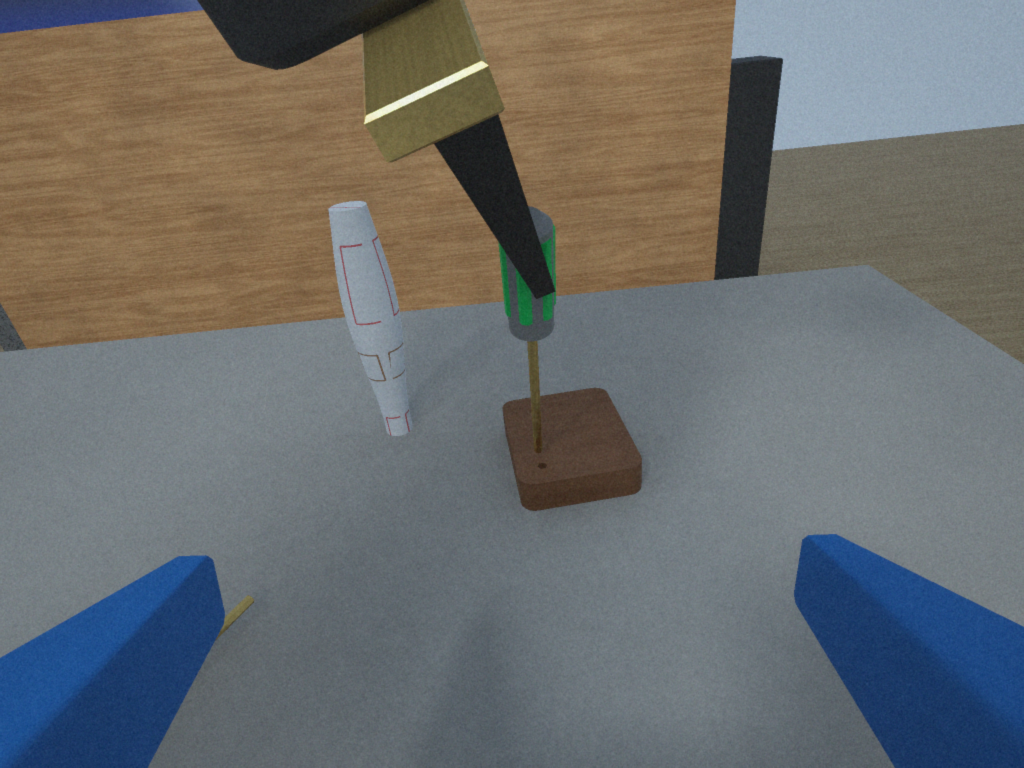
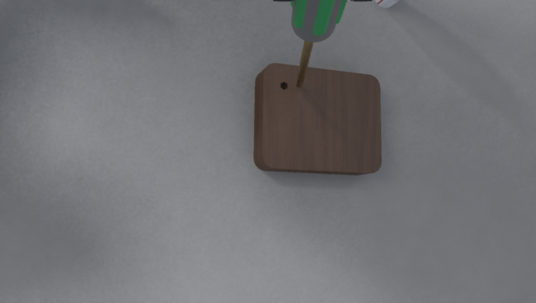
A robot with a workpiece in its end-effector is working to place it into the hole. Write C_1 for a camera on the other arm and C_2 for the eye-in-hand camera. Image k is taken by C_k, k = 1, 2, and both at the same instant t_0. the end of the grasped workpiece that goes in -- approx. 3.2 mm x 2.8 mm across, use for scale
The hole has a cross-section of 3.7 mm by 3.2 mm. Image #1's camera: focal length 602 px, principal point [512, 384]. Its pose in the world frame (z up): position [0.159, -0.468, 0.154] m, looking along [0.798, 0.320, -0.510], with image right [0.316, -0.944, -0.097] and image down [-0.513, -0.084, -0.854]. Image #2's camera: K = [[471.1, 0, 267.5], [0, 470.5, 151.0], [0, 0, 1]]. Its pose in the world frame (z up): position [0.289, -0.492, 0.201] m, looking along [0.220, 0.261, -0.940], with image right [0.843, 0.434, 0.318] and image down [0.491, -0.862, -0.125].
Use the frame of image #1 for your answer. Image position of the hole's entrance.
[542, 465]
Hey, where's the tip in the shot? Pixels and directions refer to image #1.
[538, 450]
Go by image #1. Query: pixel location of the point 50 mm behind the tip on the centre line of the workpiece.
[533, 360]
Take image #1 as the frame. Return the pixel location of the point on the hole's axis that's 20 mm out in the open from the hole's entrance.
[538, 421]
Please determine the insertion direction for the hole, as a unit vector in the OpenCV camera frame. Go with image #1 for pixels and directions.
[0.10, 0.85, 0.51]
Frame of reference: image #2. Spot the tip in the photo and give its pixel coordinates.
[299, 84]
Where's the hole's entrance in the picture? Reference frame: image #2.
[284, 85]
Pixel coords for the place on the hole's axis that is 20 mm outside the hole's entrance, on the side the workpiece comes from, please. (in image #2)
[301, 72]
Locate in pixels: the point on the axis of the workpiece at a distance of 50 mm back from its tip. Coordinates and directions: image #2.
[309, 40]
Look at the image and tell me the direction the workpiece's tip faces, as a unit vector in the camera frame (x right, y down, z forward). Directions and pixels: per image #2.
[0.00, 0.15, 0.99]
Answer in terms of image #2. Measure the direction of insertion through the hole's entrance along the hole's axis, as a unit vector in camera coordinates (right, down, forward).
[-0.32, 0.12, 0.94]
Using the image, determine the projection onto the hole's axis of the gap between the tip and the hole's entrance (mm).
3 mm
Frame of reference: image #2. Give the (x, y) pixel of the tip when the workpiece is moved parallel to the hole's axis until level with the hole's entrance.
[296, 86]
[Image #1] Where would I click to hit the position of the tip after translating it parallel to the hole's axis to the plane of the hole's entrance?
[538, 456]
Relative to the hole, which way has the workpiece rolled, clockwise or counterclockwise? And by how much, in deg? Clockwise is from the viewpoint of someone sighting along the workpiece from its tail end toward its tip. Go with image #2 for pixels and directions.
Can't tell exactly from this view: probably between 5 degrees clockwise and 29 degrees counterclockwise. A closer look or another angle would help.
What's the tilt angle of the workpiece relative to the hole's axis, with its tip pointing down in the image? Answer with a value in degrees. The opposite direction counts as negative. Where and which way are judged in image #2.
+1
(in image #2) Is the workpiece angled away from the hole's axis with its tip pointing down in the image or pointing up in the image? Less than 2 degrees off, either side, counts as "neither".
neither
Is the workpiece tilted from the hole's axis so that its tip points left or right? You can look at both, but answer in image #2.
Right
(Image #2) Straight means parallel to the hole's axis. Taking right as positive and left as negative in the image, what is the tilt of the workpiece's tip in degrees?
19°
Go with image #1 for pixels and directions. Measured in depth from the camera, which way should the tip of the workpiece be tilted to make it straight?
Toward the camera
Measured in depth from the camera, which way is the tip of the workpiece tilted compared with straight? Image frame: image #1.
Away from the camera
